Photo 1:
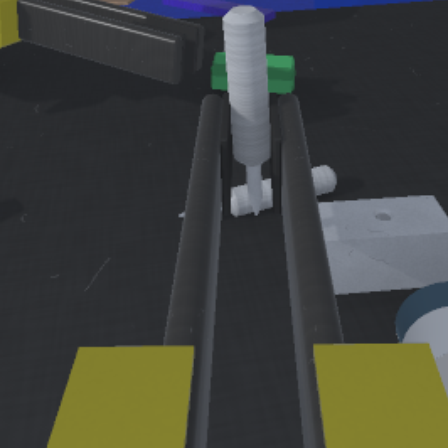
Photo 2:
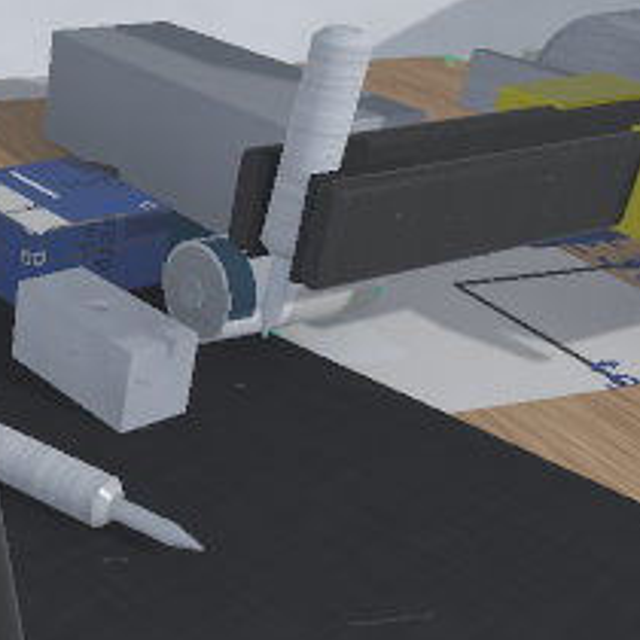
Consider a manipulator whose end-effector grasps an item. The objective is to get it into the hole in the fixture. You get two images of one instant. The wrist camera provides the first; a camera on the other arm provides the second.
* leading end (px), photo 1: (256, 215)
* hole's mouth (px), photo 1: (383, 214)
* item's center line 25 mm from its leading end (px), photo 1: (251, 139)
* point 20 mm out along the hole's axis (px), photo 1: (388, 158)
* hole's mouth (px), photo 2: (98, 305)
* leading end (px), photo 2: (263, 336)
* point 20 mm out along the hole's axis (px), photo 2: (108, 224)
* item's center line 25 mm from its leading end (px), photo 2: (294, 222)
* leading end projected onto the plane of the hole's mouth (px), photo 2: (256, 374)
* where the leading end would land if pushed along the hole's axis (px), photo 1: (256, 240)
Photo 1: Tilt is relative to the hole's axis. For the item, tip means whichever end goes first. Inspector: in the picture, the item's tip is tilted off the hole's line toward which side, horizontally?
Right
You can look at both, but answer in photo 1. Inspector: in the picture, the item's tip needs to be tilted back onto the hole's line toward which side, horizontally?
Left
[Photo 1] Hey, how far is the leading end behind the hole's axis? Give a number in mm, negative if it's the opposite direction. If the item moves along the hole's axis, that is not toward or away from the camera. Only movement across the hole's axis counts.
-17
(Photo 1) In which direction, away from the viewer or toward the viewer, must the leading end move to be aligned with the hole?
away
